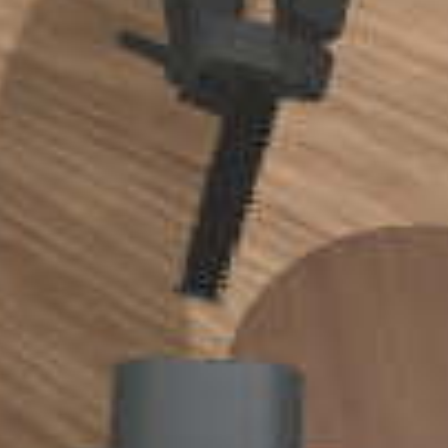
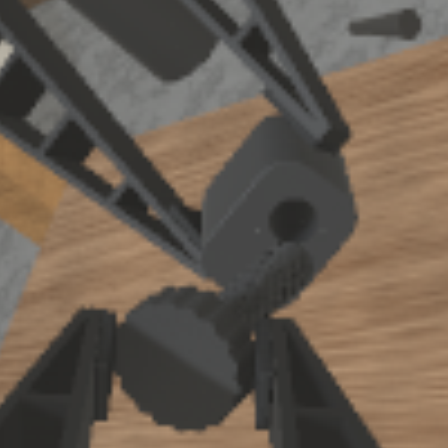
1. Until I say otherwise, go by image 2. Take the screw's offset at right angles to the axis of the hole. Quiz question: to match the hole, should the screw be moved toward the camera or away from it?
Toward it

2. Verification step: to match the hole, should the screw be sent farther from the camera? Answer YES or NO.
NO

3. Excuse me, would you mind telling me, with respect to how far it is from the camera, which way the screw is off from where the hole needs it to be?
Too far from the camera

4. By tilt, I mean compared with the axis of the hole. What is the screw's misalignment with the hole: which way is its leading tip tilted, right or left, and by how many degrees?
Right, 25 degrees

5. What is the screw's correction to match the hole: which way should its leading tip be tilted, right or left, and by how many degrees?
Left, 25 degrees

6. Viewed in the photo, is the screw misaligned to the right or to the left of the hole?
Left

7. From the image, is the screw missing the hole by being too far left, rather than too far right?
Yes

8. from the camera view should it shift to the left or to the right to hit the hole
to the right

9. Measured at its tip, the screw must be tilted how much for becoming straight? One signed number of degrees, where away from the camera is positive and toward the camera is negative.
-6°

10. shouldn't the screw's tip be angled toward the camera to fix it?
yes

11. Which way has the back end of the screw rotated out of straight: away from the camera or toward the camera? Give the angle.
Toward the camera, 6°
